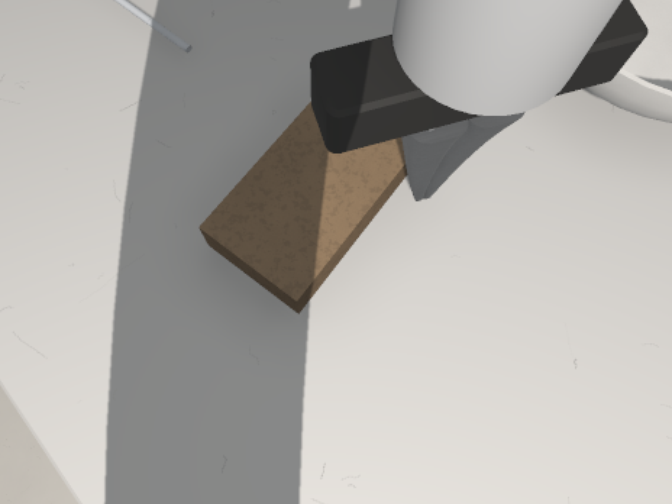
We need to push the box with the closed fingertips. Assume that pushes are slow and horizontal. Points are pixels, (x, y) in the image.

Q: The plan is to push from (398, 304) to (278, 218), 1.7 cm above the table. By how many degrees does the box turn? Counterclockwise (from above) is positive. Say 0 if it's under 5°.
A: -31

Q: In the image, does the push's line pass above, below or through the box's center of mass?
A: Below it

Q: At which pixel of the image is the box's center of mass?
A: (320, 186)

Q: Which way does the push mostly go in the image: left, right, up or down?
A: left
